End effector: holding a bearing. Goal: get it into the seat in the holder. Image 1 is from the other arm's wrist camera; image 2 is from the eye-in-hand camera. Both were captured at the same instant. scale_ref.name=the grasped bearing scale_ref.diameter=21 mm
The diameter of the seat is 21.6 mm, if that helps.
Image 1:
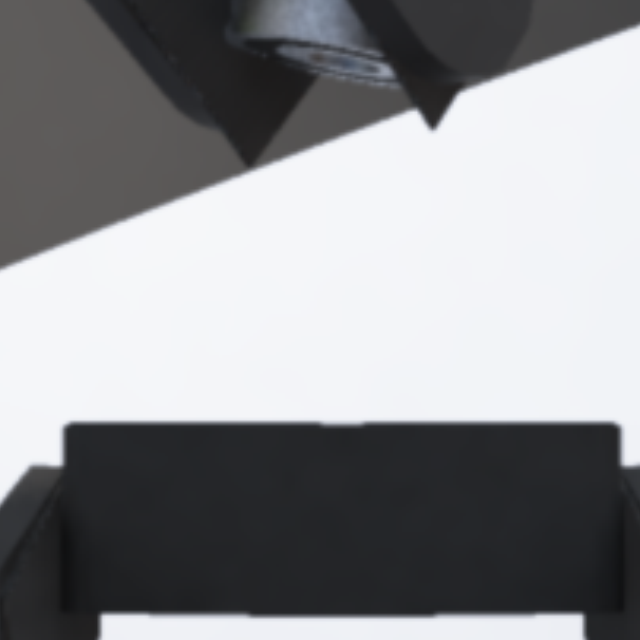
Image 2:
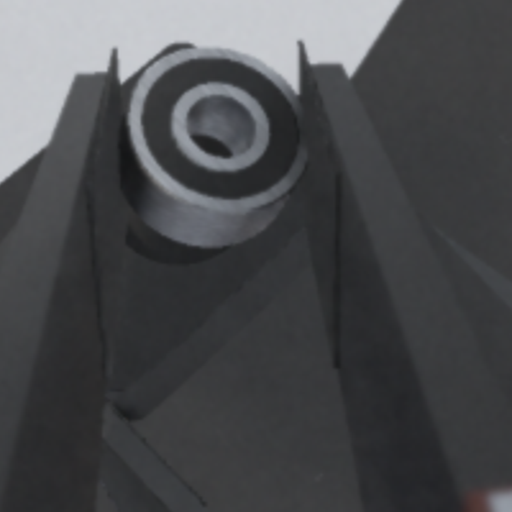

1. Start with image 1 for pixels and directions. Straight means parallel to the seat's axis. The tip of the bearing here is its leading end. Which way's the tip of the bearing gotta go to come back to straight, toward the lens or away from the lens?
Toward

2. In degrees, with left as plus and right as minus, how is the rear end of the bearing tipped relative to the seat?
-12°

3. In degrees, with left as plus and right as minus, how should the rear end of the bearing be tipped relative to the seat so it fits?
+12°

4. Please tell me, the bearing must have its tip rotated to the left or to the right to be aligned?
To the right.

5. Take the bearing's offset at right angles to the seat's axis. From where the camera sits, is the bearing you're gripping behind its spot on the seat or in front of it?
In front

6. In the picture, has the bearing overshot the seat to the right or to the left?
It has overshot to the left.

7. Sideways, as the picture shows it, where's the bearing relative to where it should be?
Too far left
